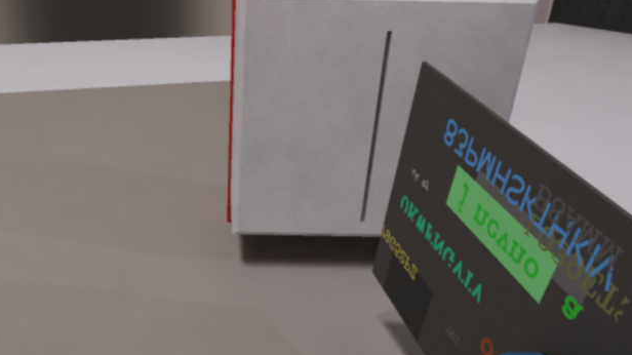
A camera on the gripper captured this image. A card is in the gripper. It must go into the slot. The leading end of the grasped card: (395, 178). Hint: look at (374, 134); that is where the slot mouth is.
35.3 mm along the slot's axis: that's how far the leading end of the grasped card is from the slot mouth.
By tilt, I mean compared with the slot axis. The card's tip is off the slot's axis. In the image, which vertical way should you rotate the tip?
Down
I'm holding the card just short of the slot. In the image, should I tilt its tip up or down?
Down
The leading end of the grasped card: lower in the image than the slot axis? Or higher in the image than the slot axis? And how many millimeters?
0 mm
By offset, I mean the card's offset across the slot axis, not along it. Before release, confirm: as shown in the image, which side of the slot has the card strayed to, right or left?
Left
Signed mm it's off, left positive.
3 mm
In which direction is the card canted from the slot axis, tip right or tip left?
Left
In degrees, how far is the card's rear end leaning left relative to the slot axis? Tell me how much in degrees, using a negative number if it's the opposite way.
-12
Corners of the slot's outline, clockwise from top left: (386, 35), (391, 35), (364, 219), (360, 219)
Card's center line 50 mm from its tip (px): (522, 327)
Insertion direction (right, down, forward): [0.00, -0.48, 0.88]
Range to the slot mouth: 17.9 cm
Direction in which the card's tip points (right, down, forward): [-0.21, -0.61, 0.77]
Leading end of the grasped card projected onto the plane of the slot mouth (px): (363, 134)
